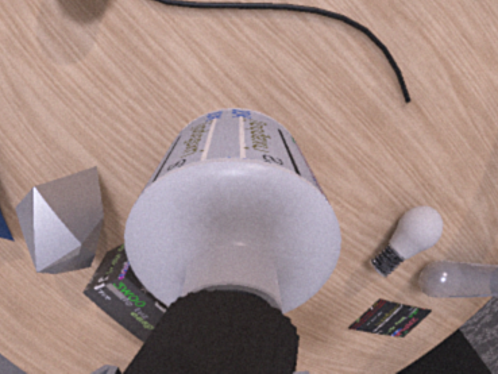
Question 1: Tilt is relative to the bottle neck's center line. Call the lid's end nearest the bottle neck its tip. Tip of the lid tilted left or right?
Right
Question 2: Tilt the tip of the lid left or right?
Left
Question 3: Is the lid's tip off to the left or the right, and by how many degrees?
The right, 12°
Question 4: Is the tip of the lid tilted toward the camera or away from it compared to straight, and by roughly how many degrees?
Away from the camera, 4°
